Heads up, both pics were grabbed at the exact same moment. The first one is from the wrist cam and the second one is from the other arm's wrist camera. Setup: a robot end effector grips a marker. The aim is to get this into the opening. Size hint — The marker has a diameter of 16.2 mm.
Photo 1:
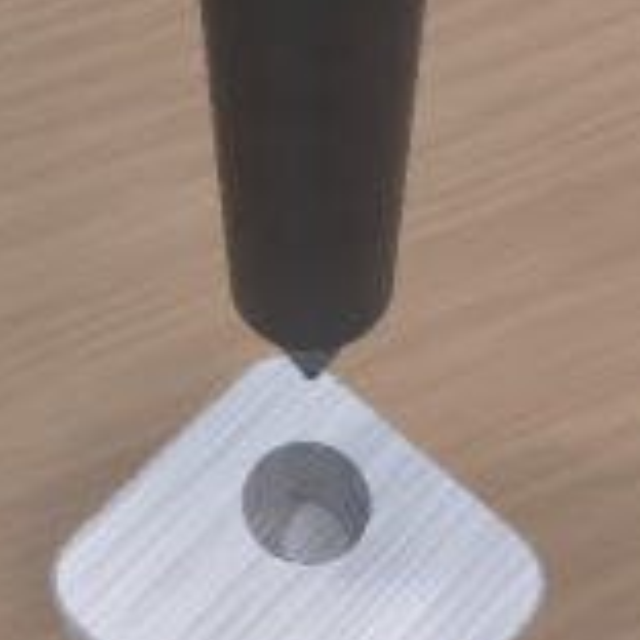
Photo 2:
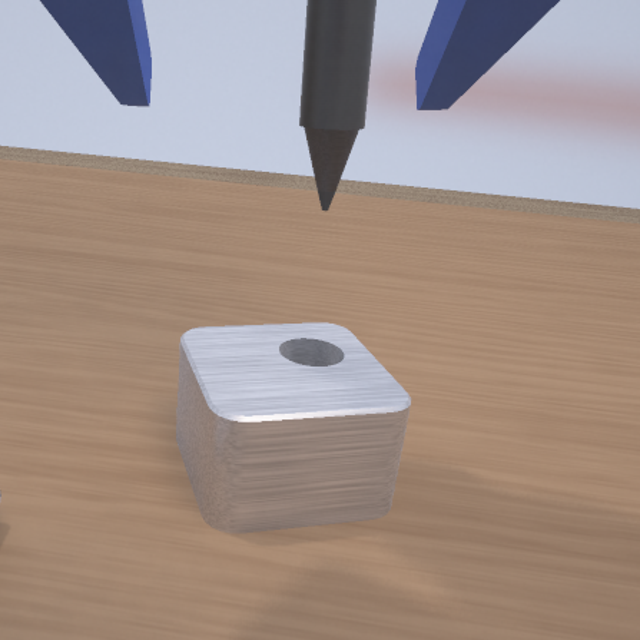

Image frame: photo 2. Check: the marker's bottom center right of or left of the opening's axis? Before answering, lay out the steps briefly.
Bottom at (325, 210), opening at (311, 351)
Gap along the axis ≈ 39.5 mm
Pushed straight in, it lands at (308, 348)
Its miss has a component of 3.9 px left
Scale that way ≈ 3.61 px/mm
Offset = 3.9 / 3.61 = 1.1 mm
Answer: Left

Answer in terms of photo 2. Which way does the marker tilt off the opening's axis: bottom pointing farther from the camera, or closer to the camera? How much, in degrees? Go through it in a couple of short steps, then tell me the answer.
If it were straight, the marker would be seen about 76° from end-on
It's seen about 79° from end-on
Its top leans 79 - 76 = 3° farther from the camera, so its bottom points closer to the camera
Answer: Closer, 3°

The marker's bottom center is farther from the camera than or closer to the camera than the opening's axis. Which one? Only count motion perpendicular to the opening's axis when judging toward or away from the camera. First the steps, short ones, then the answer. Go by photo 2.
Photo 2: bottom at (325, 210), opening at (311, 351)
Photo 1: bottom at (311, 374), opening at (306, 501)
Let g be the gap along the axis, d the offset away from photo 2's camera, and s the offset to the right in photo 2
s ≈ -1.1 mm
In photo 2 it looks 36.7 mm out along the axis: 0.91 g + 0.42 d = 36.7
In photo 1 it looks 14.1 mm out along the axis: 0.33 g + 0.77 d + 0.55 s = 14.1
Solving: g = 39.3 mm, d = 2.3 mm
Answer: Farther

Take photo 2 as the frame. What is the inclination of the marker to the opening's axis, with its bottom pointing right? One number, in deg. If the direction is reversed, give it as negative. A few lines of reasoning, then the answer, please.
Bottom at (325, 210)
30 mm back along its center line: (334, 87)
If it were straight, that would be at (340, 88)
The difference has a component of 5.4 px left
At about 4.15 px/mm, that's 5.4 / 4.15 = 1.3 mm
Its top leans asin(1.3 / 30) = 2° that way, so its bottom points right
Answer: 2
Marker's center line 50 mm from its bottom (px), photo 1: (312, 87)
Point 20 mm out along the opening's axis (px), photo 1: (316, 449)
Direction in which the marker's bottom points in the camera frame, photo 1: [0.07, 0.45, 0.89]
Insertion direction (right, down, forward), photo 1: [0.01, 0.42, 0.91]
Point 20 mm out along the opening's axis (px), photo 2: (320, 284)
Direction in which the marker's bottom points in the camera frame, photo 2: [-0.03, 0.93, 0.36]
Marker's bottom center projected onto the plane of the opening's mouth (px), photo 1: (292, 491)

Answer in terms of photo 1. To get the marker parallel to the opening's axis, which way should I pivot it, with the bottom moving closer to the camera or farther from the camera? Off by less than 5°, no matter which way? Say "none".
none
